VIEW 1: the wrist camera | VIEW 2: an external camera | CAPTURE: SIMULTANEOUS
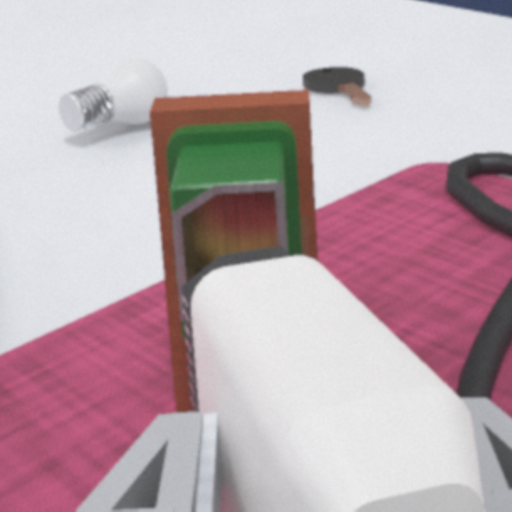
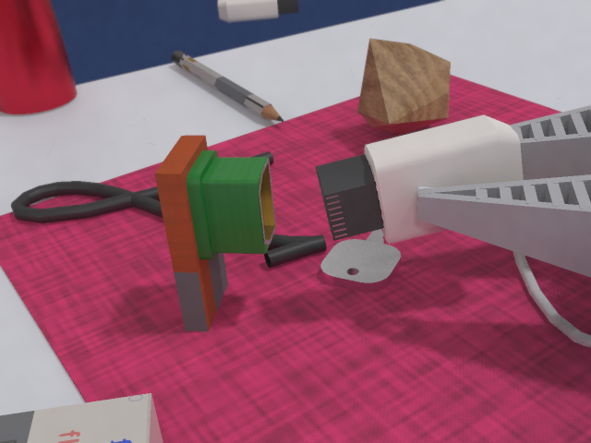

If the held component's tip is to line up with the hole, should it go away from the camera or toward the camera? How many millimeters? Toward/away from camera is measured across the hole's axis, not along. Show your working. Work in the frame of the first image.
The first image: leading end at (236, 335), hole at (232, 264)
The second image: leading end at (325, 208), hole at (267, 205)
Let g be the gap along the axis, d the offset away from the first image's camera, and s the offset to the right in the first image
s ≈ 1.2 mm
In the first image it looks 8.3 mm out along the axis: 0.45 g + 0.89 d - 0.01 s = 8.3
In the second image it looks 16.4 mm out along the axis: 0.98 g + 0.08 d + 0.2 s = 16.4
Solving: g = 16.4 mm, d = 1.0 mm
=> 1.0 mm toward
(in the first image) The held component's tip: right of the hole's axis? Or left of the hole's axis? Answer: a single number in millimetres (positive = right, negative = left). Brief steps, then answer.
Leading end at (236, 335), hole at (232, 264)
Gap along the axis ≈ 16.5 mm
Pushed straight in, it lands at (240, 271)
Its miss has a component of 8.9 px right
Scale that way ≈ 7.31 px/mm
Offset = 8.9 / 7.31 = 1.2 mm
=> 1.2
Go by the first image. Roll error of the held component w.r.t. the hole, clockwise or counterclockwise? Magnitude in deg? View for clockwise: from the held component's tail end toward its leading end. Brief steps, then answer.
Across its leading end, its midline runs from (185, 344) to (286, 327)
Matched to the hole, that would run from (185, 345) to (286, 326)
So it's rolled about 0°
=> 0°
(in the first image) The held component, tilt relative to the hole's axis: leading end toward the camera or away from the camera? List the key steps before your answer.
Leading end at (236, 335)
30 mm back along its center line: (311, 454)
If it were straight, that would be at (226, 509)
The difference has a component of 49.7 px toward the camera
At about 9.41 px/mm, that's 49.7 / 9.41 = 5.3 mm
Its tail end leans asin(5.3 / 30) = 10° that way, so its leading end points away from the camera
=> Away
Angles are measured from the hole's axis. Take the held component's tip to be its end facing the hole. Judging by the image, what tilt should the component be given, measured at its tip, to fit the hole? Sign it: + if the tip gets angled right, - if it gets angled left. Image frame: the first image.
14°
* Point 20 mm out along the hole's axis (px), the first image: (226, 343)
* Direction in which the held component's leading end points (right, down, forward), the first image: [-0.26, -0.07, 0.96]
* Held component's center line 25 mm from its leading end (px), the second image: (412, 186)
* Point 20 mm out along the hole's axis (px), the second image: (337, 206)
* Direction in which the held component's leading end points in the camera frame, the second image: [-0.97, 0.24, 0.02]
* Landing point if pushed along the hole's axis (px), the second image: (268, 207)
